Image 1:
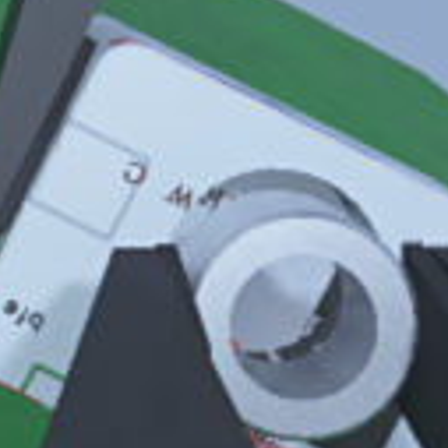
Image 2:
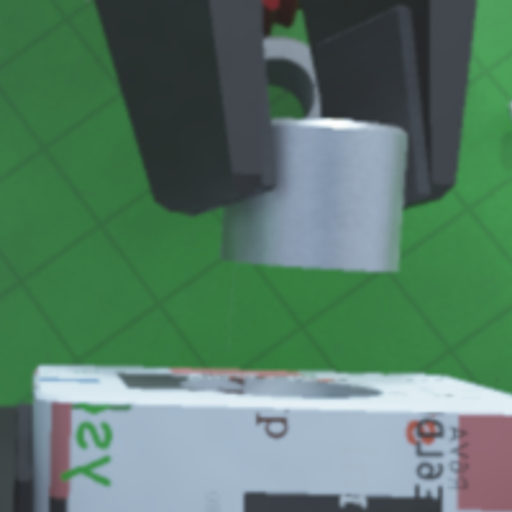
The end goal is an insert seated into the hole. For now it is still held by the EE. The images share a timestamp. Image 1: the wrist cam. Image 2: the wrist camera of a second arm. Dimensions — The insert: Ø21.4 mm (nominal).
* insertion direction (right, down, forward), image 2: [-0.02, 1.00, 0.00]
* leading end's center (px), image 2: (307, 265)
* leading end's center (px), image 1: (275, 295)
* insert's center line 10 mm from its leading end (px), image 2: (312, 184)
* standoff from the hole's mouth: 15.3 mm
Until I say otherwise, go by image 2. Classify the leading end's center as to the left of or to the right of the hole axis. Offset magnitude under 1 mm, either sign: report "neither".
right
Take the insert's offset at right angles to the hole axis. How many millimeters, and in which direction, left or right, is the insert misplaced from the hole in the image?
2.9 mm, right
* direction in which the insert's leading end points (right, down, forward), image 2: [-0.06, 1.00, 0.03]
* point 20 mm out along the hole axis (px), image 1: (308, 320)
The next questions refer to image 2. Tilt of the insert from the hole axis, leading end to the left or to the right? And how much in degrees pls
3 degrees left
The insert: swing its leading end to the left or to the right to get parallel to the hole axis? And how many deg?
3 degrees right
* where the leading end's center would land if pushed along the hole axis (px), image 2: (304, 388)
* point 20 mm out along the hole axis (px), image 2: (284, 226)
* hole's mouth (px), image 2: (280, 387)
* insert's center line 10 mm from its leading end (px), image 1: (290, 313)
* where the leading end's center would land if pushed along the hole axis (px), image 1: (251, 265)
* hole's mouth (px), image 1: (273, 279)
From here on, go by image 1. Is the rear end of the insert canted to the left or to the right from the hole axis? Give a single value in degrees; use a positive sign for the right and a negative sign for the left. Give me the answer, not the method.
-1
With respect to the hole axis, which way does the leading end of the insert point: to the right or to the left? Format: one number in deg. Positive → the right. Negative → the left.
1
